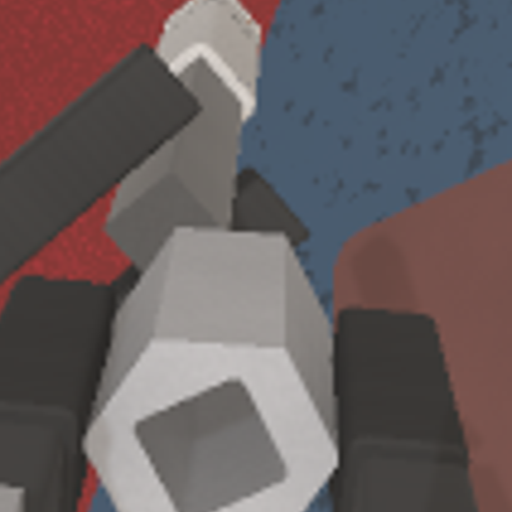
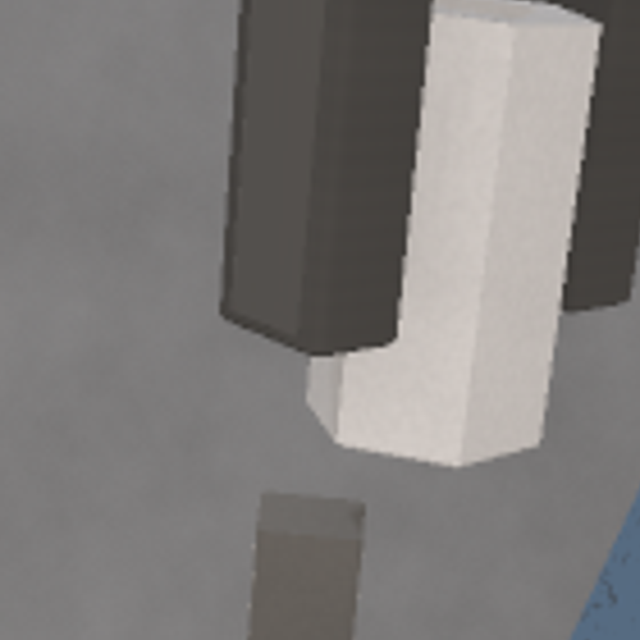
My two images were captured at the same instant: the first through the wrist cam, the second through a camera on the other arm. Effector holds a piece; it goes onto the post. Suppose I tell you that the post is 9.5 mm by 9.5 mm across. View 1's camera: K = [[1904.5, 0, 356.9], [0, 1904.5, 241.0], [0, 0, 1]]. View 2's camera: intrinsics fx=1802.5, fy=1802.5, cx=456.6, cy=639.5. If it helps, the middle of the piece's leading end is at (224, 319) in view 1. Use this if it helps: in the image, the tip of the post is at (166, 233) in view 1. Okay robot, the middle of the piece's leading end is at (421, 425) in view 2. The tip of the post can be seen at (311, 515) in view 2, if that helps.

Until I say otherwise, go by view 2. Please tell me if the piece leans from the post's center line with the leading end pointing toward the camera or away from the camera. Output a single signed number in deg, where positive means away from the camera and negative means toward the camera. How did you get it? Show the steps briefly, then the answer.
If it were straight, the piece would be seen about 71° from end-on
It's seen about 71° from end-on
Its rear end leans 71 - 71 = 0°
Answer: 0

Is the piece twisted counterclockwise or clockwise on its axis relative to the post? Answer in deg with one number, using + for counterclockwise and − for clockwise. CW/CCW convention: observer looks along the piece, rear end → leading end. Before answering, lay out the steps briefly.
Across its leading end, its midline runs from (313, 405) to (531, 446)
Matched to the post, that would run from (308, 414) to (533, 437)
So it's rolled about 14° clockwise
Answer: -14

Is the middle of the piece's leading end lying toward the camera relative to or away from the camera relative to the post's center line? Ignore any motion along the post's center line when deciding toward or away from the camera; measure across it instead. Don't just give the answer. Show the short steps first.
View 2: leading end at (421, 425), post at (311, 515)
View 1: leading end at (224, 319), post at (166, 233)
Let g be the gap along the axis, d the offset away from view 2's camera, and s the offset to the right in view 2
s ≈ 8.9 mm
In view 2 it looks 8.8 mm out along the axis: 0.93 g + 0.37 d - 0.01 s = 8.8
In view 1 it looks 7.1 mm out along the axis: 0.27 g - 0.76 d + 0.6 s = 7.1
Solving: g = 9.2 mm, d = 0.9 mm
Answer: away

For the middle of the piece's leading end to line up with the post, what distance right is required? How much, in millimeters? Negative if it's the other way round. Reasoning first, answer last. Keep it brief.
Leading end at (421, 425), post at (311, 515)
Gap along the axis ≈ 9.2 mm
Pushed straight on, it lands at (410, 522)
Its miss has a component of 98.8 px right
Scale that way ≈ 11.09 px/mm
Offset = 98.8 / 11.09 = 8.9 mm
Answer: -8.9
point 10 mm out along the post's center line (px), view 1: (160, 259)
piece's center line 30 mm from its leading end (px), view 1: (214, 426)
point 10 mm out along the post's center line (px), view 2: (321, 409)
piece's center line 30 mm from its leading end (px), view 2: (462, 76)
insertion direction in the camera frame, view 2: [-0.12, 0.90, 0.43]
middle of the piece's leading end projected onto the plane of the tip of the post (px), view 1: (227, 292)
